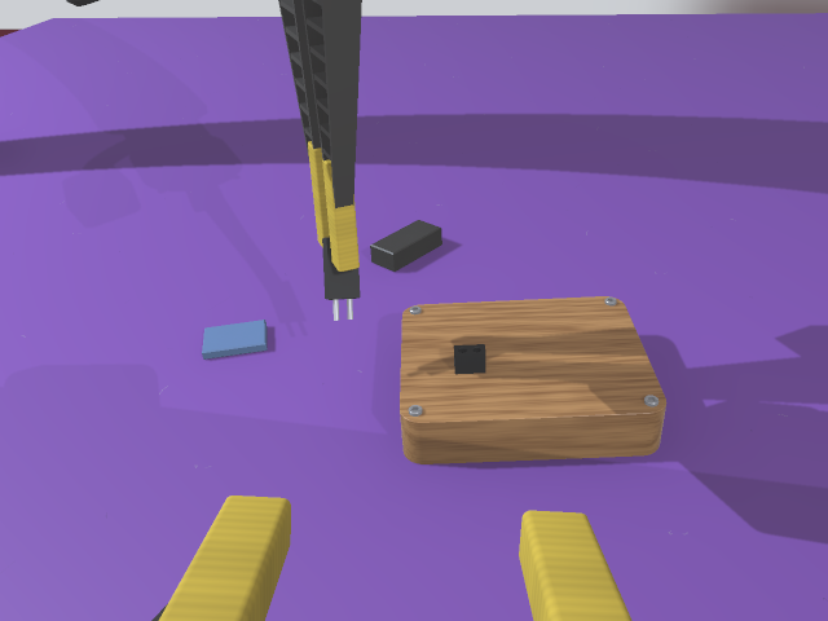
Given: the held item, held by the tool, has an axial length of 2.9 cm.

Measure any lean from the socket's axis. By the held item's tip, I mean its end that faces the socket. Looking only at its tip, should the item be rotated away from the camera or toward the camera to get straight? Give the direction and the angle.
Away from the camera, 29°
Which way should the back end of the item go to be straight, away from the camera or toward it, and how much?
Toward the camera, 29 degrees.
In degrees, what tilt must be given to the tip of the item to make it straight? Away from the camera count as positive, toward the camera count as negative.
+29°
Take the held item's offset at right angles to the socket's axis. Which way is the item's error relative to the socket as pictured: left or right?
Left
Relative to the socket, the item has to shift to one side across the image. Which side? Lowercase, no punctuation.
right
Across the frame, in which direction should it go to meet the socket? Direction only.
right
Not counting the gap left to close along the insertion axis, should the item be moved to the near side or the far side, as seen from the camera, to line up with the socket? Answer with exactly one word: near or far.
near
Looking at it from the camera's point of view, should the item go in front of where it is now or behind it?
front
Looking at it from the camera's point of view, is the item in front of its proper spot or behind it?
behind
